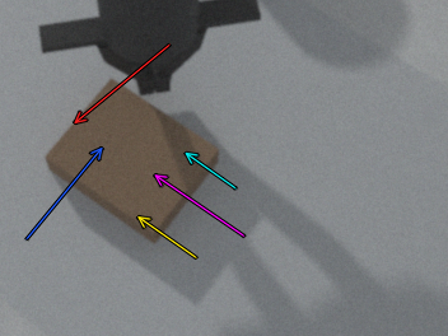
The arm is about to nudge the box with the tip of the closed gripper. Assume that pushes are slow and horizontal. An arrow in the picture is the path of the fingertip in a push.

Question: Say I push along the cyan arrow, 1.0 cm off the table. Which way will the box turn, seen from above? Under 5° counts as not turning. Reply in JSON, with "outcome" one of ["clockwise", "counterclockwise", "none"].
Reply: {"outcome": "counterclockwise"}

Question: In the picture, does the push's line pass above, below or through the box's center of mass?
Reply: Above it

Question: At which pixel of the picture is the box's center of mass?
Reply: (132, 159)

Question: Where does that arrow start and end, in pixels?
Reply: From (235, 188) to (186, 153)
